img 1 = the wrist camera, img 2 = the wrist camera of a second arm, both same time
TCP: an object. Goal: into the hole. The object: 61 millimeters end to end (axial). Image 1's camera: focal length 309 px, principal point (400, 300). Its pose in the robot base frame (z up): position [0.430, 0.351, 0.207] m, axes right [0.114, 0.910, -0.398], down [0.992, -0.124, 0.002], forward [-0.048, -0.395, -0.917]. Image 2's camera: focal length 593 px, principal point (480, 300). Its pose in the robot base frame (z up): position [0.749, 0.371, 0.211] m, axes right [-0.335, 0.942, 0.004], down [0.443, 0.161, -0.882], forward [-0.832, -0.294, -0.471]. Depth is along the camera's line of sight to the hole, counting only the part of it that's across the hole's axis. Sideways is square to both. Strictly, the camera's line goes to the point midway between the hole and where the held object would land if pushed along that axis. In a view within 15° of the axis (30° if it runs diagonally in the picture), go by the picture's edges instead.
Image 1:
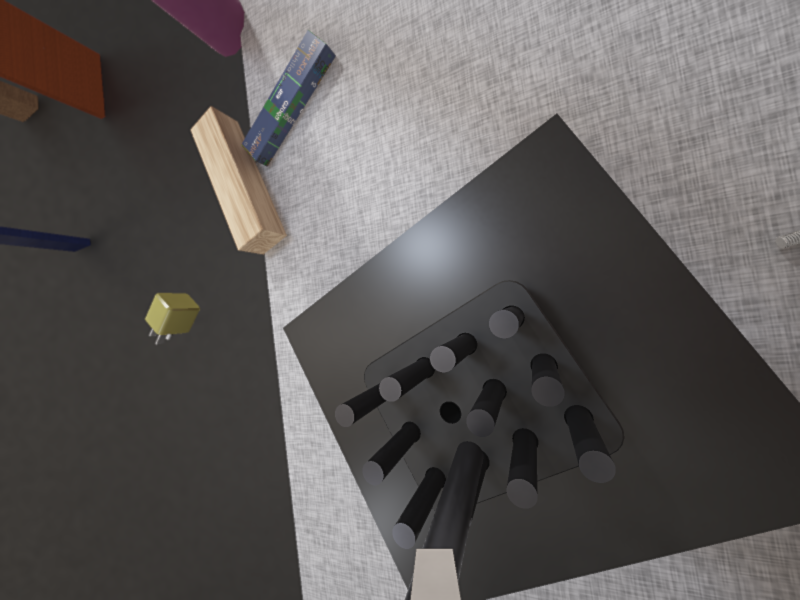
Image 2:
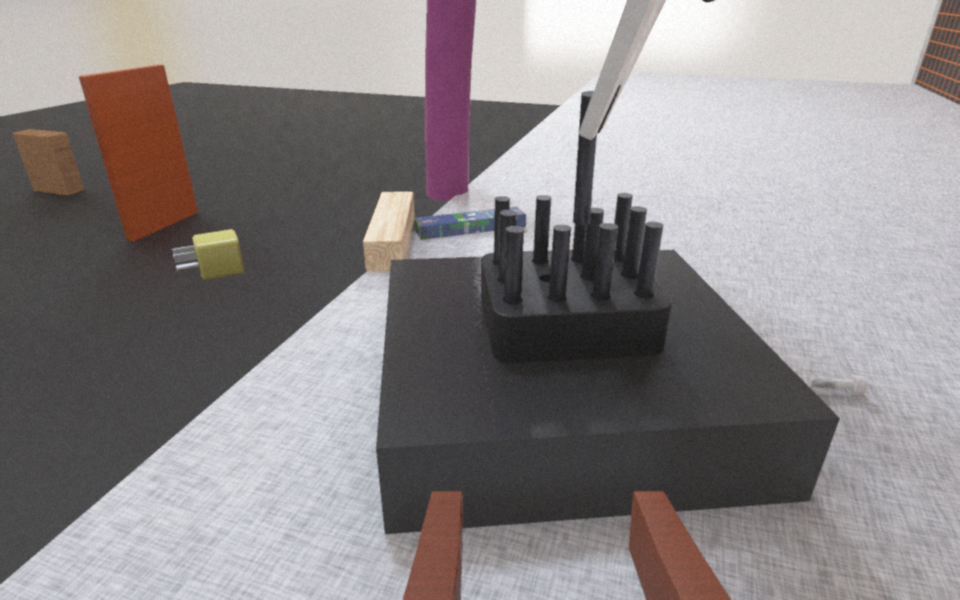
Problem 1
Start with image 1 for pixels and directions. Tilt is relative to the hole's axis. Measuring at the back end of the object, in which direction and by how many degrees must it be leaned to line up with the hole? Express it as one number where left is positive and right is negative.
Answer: +5°
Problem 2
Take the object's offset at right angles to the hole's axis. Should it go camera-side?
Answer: No.
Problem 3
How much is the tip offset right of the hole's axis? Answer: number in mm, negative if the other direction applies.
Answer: 12.9
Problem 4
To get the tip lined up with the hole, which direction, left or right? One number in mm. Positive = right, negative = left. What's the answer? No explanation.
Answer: -12.9
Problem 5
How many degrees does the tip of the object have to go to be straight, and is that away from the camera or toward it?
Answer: 6°, away from the camera
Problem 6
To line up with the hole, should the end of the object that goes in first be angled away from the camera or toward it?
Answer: away
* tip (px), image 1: (469, 453)
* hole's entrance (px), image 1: (450, 412)
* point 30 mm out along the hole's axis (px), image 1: (428, 441)
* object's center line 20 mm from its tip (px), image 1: (457, 499)
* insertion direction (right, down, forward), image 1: [0.40, 0.00, 0.92]
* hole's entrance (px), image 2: (548, 278)
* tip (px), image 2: (581, 221)
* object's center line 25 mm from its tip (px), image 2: (584, 173)
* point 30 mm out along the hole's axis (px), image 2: (551, 223)
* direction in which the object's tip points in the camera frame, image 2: [0.03, 0.81, 0.58]
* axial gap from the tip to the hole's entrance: 33.7 mm
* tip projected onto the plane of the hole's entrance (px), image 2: (575, 283)
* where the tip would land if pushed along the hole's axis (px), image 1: (485, 416)
